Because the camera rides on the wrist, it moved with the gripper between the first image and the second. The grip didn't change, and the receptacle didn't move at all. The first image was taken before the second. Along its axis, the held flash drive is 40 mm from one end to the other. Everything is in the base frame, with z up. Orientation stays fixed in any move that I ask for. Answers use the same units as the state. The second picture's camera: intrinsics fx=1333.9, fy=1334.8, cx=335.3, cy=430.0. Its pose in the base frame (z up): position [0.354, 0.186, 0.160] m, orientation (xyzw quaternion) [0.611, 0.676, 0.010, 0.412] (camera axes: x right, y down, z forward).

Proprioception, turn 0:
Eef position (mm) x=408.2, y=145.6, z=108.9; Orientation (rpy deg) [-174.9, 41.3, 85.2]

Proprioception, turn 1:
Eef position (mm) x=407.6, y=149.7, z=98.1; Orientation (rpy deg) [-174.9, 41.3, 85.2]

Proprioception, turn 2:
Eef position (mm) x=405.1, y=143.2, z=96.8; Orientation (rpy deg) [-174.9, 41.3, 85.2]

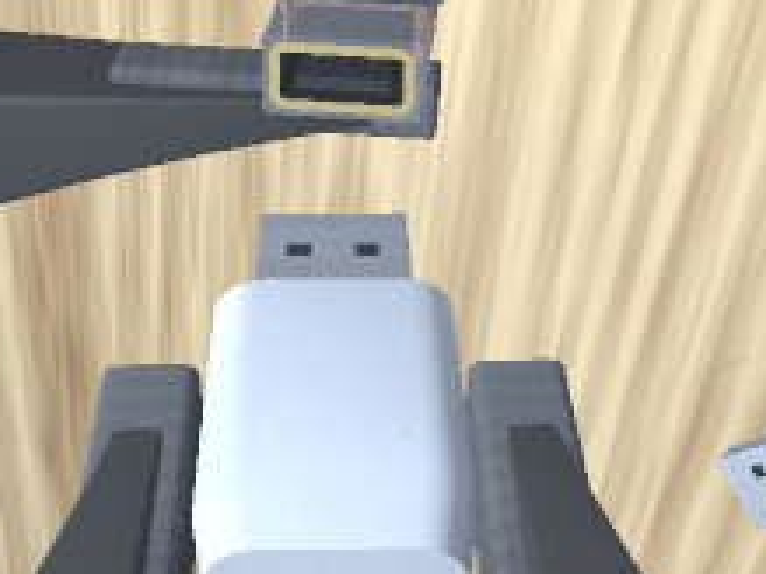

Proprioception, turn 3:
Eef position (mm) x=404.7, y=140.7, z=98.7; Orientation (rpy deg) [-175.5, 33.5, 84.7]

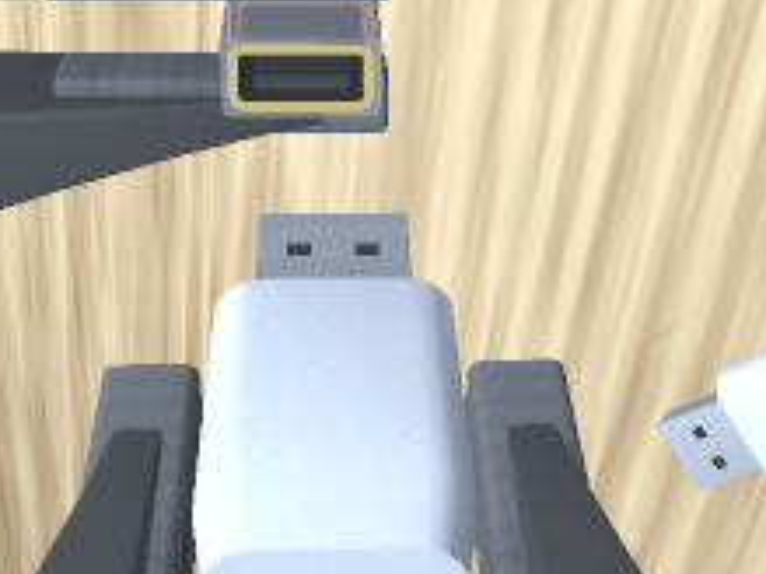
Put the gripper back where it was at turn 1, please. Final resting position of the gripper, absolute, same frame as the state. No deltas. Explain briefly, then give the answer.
Now at x=404.7, y=140.7, z=98.7
Move by x=2.9, y=9.0, z=-0.6
x: 404.7 + 2.9 = 407.6
y: 140.7 + 9.0 = 149.7
z: 98.7 - 0.6 = 98.1
Final answer: x=407.6, y=149.7, z=98.1
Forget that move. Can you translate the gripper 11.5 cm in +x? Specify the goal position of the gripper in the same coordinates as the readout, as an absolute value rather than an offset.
x=519.7, y=140.7, z=98.7
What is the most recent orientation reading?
[-175.5, 33.5, 84.7]
